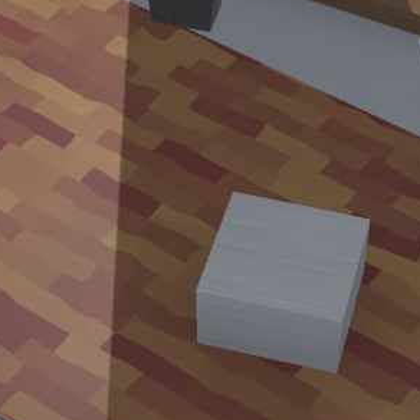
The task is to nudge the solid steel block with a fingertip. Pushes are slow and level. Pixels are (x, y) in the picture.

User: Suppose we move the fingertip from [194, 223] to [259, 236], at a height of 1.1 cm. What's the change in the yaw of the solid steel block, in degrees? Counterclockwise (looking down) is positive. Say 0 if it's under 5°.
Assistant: -26
